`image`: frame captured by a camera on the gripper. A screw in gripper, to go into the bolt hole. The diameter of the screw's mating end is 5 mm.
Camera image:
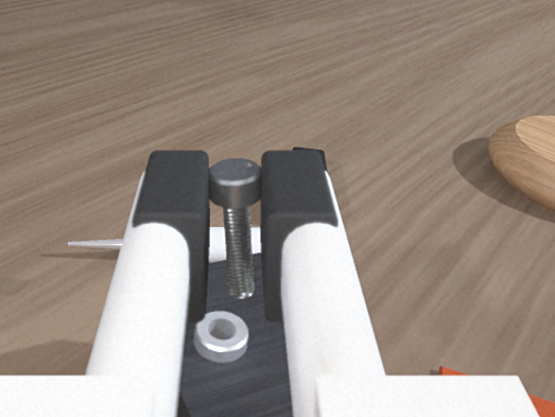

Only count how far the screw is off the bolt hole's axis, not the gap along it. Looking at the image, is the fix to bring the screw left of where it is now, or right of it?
The fix is to bring it left.

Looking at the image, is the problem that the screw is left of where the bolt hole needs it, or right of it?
It's right of it.

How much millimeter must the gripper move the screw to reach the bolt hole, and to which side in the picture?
2.6 mm to the left

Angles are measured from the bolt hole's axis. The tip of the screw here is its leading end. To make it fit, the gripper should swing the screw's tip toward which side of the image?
Left

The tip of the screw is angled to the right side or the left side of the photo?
It is angled to the right side.

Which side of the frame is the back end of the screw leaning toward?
Left

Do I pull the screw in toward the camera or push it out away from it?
Push it out away from the camera, 2.8 mm.

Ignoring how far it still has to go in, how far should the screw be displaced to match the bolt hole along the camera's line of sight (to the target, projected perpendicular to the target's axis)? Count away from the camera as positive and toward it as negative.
+2.8 mm

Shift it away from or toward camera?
Away

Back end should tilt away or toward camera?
toward

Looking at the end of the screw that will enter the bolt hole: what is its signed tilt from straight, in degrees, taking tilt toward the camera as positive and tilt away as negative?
1.5°

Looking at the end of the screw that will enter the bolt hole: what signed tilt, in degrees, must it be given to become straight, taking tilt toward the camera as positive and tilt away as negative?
-1.5°
